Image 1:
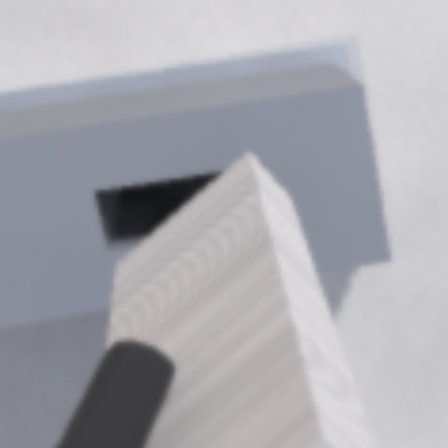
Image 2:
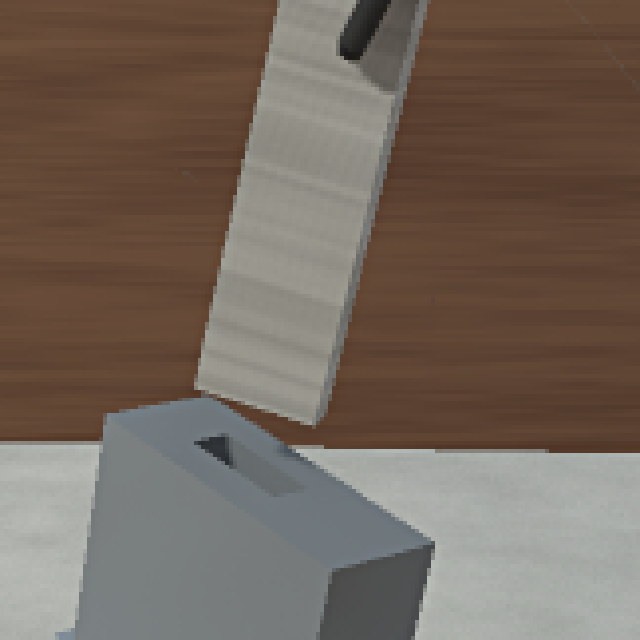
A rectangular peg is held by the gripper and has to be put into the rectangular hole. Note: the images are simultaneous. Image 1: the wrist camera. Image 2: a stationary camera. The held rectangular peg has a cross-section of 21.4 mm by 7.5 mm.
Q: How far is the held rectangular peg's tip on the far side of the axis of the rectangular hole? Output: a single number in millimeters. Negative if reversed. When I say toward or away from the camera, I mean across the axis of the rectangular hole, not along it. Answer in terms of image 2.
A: 2.4
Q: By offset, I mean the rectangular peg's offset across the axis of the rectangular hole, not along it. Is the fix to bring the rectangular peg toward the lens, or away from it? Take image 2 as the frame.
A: Toward the lens, 2.4 mm.
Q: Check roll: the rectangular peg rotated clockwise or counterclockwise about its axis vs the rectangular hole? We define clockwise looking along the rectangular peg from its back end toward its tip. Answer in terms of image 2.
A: counterclockwise
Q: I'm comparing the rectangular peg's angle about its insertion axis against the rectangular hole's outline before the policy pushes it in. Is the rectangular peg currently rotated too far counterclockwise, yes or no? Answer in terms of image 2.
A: Yes.
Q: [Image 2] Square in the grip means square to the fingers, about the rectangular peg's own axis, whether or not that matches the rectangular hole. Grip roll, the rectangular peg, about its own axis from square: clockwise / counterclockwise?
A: clockwise
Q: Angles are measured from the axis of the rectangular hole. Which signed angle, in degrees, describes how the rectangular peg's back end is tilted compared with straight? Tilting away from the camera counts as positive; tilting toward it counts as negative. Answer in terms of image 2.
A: +3°
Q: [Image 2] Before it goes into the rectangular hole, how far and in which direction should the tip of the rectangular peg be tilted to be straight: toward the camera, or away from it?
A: 3° away from the camera
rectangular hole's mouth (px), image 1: (186, 207)
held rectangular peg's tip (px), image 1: (203, 231)
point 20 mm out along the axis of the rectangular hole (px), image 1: (185, 234)
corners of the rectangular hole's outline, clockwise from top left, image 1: (93, 191), (264, 164), (275, 223), (107, 251)
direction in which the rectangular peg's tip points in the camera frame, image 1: [-0.22, -0.38, 0.90]
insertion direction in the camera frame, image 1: [-0.22, -0.31, 0.93]
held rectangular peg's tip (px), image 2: (260, 400)
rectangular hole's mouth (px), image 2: (250, 465)
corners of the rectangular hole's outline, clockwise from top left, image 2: (192, 441), (227, 434), (308, 488), (274, 497)
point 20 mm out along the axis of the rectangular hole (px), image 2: (269, 356)
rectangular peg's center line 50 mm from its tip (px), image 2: (327, 111)
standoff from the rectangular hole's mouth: 10.9 mm
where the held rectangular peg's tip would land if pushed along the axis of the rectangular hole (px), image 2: (249, 458)
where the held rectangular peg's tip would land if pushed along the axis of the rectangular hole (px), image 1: (202, 216)
